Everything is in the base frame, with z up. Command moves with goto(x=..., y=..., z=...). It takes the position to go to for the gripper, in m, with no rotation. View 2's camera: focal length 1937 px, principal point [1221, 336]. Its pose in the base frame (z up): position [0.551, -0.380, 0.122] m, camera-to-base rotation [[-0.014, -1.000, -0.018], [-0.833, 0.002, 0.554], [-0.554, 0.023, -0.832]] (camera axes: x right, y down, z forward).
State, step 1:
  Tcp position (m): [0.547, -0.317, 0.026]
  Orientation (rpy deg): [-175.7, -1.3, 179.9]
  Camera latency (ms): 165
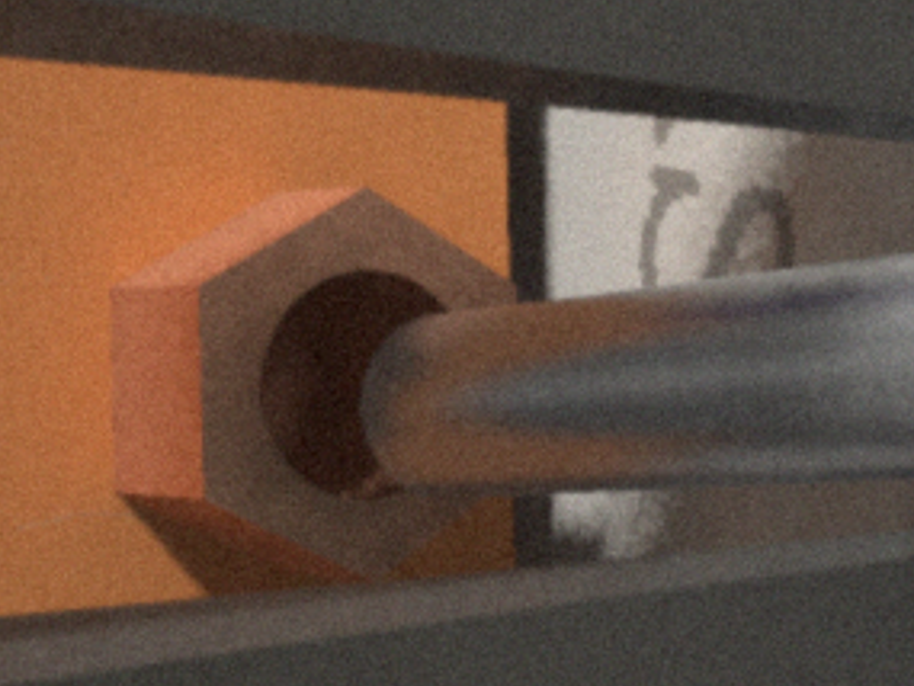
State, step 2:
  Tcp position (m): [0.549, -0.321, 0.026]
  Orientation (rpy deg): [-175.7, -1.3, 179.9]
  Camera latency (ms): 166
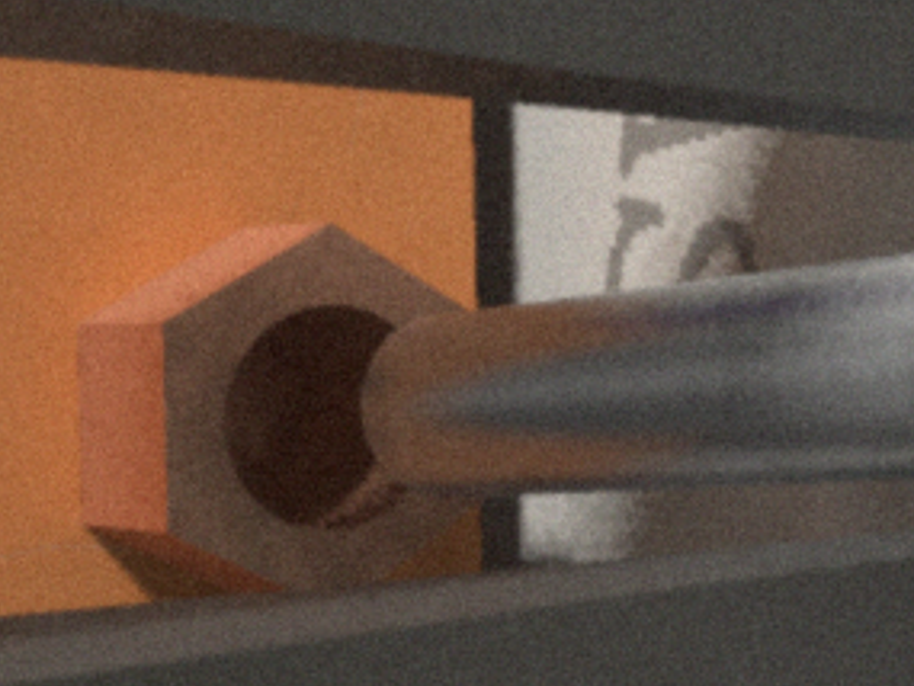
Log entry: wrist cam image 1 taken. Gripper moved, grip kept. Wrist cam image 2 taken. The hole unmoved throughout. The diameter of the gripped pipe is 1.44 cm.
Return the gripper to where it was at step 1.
goto(x=0.547, y=-0.317, z=0.026)
